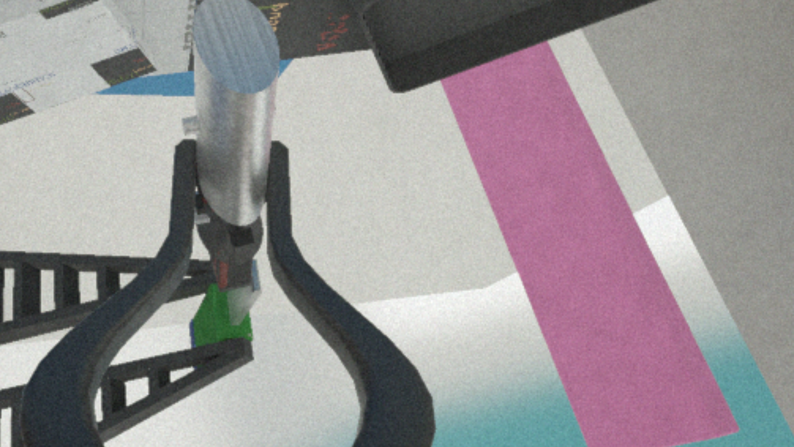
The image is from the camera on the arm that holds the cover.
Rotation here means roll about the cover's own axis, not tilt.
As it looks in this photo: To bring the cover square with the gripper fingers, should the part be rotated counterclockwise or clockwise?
Clockwise
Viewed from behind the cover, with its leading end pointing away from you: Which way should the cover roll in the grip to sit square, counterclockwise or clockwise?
Clockwise
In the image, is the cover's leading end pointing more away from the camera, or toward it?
Away
